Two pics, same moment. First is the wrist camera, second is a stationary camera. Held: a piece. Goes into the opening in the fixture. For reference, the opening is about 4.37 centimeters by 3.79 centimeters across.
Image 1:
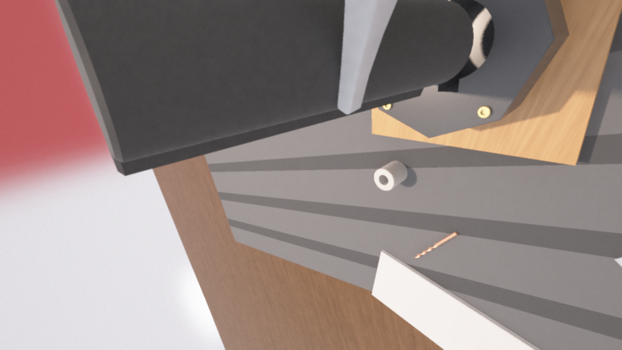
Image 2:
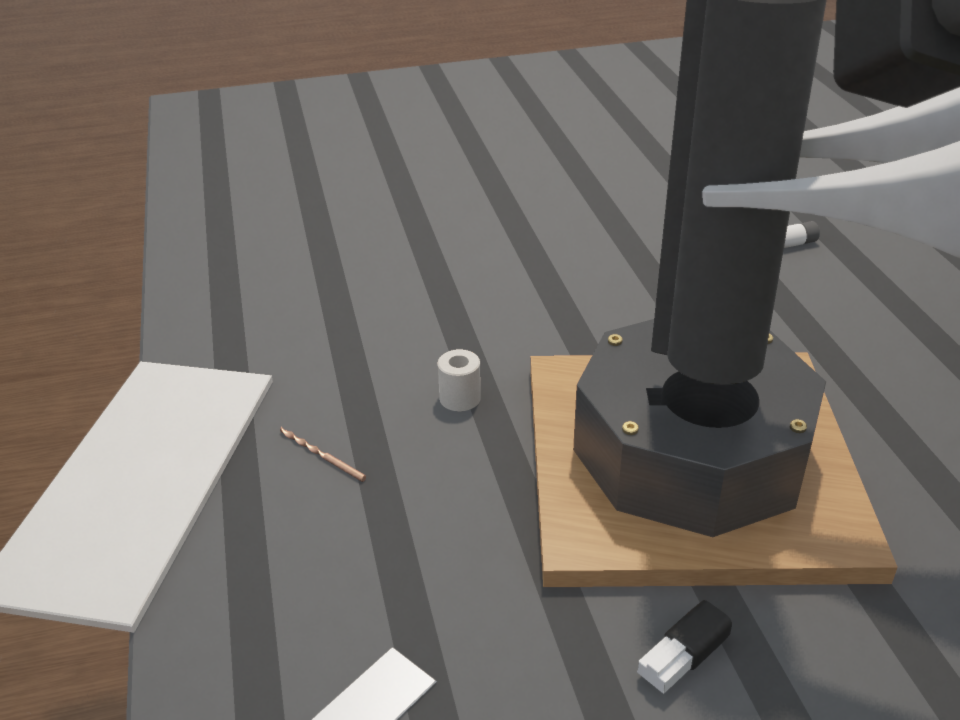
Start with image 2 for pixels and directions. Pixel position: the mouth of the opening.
[710, 395]
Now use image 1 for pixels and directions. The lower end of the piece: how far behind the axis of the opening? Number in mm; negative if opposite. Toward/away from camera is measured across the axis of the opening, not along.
1.2
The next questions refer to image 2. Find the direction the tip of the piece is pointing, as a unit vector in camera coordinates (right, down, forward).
[0.00, 0.85, 0.53]
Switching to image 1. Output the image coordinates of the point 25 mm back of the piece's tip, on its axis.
[402, 48]
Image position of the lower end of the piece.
[435, 44]
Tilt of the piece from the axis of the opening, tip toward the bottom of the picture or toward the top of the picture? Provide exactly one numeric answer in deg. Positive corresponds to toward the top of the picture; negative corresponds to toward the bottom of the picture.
-1
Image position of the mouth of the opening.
[452, 41]
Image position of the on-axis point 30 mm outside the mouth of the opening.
[424, 46]
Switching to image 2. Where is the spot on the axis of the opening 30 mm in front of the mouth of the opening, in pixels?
[720, 334]
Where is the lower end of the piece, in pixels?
[714, 360]
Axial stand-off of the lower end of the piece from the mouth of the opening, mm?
16.8 mm
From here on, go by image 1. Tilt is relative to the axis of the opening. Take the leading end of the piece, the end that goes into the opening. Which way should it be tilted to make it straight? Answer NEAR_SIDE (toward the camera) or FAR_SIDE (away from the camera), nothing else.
FAR_SIDE
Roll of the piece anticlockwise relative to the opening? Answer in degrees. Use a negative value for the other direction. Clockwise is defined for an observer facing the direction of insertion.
-24
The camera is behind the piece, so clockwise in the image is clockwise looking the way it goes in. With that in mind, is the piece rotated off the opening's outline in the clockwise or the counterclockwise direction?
It's rotated off in the clockwise direction.
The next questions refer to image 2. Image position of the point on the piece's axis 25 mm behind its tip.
[722, 303]
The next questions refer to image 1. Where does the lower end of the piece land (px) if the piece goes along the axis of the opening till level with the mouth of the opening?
[449, 42]
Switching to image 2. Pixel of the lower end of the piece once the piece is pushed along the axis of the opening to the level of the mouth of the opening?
[709, 394]
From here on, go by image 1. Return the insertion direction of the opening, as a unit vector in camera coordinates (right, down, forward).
[0.71, -0.34, 0.62]
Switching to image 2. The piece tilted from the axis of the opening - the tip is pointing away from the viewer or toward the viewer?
toward
